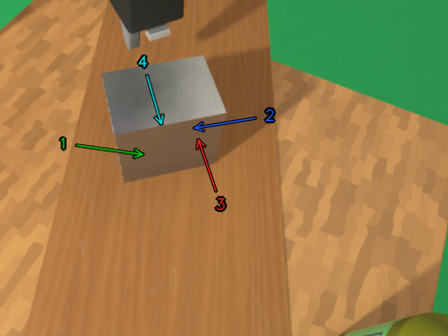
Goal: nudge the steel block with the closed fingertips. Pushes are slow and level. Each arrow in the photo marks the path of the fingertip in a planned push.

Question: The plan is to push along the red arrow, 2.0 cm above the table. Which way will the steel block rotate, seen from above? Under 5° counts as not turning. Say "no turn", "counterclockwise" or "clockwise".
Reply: counterclockwise

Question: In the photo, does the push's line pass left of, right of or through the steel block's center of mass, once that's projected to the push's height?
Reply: Right of it

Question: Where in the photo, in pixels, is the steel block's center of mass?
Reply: (162, 121)

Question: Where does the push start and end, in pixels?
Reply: From (216, 191) to (198, 139)
